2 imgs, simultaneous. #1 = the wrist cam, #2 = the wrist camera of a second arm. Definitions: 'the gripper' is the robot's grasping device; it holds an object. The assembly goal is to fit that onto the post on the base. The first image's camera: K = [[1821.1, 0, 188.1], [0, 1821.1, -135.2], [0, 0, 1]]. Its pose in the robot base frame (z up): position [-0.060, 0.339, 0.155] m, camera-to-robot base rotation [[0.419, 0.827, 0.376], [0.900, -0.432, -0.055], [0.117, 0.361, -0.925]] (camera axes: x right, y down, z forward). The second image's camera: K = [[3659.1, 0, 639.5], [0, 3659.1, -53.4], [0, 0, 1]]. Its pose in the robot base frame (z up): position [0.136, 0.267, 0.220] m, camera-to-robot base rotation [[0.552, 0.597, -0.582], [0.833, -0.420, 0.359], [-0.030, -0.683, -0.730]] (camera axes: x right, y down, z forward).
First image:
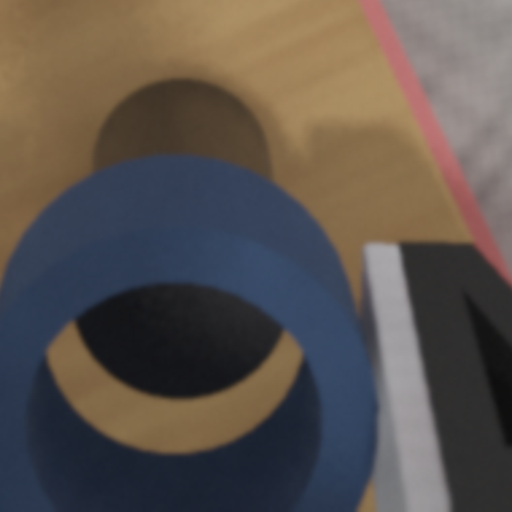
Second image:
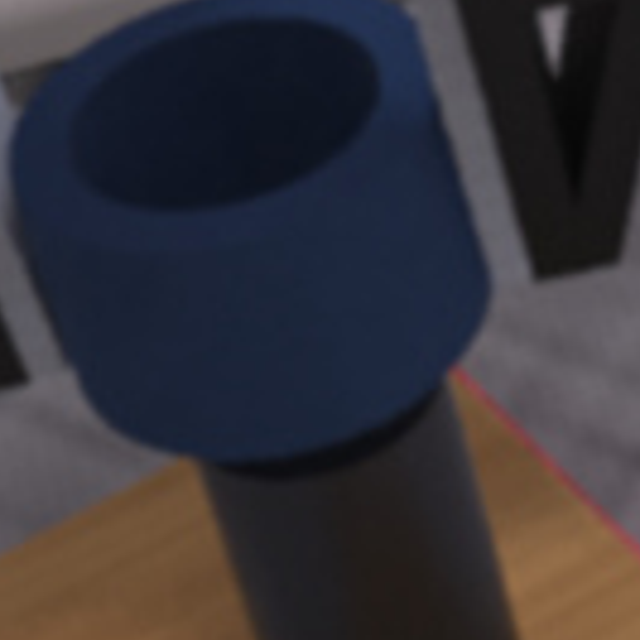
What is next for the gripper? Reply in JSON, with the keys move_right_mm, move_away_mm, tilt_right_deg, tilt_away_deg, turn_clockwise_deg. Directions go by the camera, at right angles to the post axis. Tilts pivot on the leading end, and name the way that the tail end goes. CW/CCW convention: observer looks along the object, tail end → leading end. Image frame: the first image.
{"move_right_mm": 0.4, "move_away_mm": -0.3, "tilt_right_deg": 0, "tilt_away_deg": 0, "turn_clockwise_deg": 0}
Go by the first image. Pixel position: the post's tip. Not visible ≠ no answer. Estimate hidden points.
(180, 294)
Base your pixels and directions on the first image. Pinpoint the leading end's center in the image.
(174, 328)
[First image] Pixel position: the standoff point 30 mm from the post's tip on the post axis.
(179, 490)
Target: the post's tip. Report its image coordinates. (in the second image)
(313, 388)
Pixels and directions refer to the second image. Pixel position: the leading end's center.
(285, 318)
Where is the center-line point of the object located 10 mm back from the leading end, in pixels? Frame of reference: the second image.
(245, 184)
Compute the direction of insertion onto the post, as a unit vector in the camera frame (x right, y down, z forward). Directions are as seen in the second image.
[0.17, 0.82, 0.55]
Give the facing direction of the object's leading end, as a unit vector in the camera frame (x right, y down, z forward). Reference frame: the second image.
[0.17, 0.82, 0.55]
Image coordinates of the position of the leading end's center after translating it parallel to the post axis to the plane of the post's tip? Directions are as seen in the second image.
(307, 392)
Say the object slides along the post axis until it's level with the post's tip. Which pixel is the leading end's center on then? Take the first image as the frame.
(175, 298)
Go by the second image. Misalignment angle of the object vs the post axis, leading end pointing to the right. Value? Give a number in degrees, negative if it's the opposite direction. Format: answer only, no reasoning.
0
